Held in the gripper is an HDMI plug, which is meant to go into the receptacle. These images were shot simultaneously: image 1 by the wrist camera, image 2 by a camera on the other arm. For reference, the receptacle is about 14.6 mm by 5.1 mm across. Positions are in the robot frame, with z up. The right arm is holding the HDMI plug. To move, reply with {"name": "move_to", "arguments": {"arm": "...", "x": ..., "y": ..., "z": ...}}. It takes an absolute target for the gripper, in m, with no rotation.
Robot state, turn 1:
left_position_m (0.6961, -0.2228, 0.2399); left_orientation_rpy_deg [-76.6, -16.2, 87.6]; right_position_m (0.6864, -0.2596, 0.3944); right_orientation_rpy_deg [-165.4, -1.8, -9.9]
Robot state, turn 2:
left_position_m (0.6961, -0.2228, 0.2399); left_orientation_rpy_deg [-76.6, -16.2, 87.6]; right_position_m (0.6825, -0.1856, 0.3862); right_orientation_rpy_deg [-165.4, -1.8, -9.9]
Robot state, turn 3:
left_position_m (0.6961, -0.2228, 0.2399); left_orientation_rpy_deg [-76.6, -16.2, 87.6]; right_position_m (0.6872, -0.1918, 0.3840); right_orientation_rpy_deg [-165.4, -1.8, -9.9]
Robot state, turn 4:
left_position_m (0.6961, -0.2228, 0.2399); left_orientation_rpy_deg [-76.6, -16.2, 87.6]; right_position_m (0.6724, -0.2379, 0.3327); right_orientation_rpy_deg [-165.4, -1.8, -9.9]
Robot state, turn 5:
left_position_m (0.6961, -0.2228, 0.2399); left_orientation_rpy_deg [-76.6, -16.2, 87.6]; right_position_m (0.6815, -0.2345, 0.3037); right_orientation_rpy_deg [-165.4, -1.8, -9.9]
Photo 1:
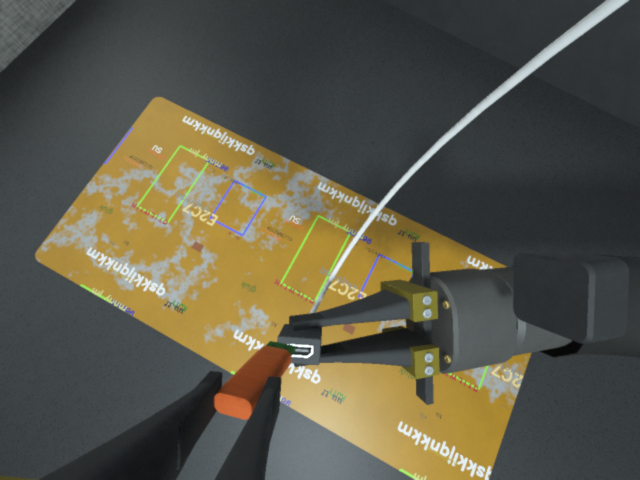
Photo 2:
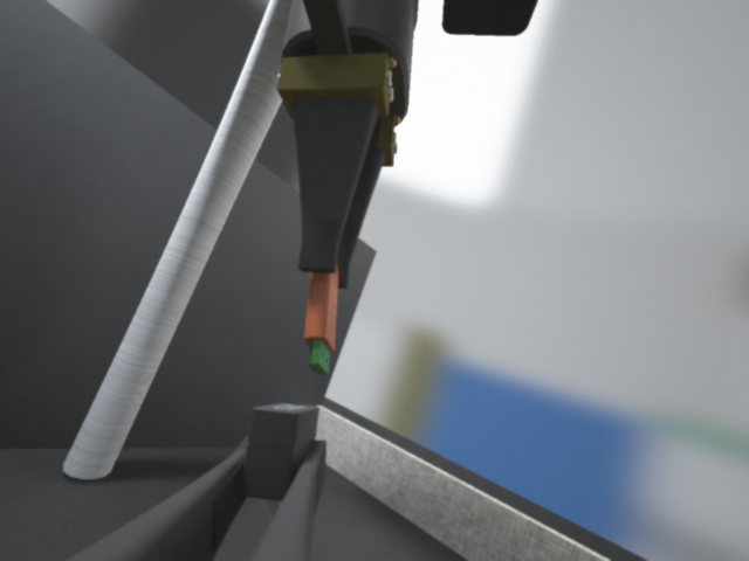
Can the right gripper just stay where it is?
{"name": "move_to", "arguments": {"arm": "right", "x": 0.6815, "y": -0.2345, "z": 0.3037}}
